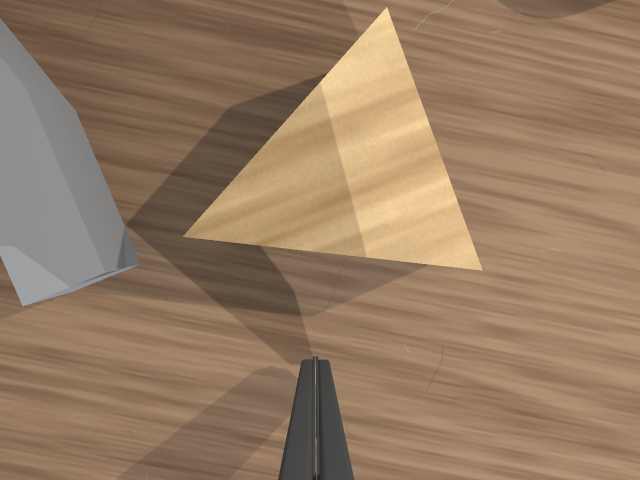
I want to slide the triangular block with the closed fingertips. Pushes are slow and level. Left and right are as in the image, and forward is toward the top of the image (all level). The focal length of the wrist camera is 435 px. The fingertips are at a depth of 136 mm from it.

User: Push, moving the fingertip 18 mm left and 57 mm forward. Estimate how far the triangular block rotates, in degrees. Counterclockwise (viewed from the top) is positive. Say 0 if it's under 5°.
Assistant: -31
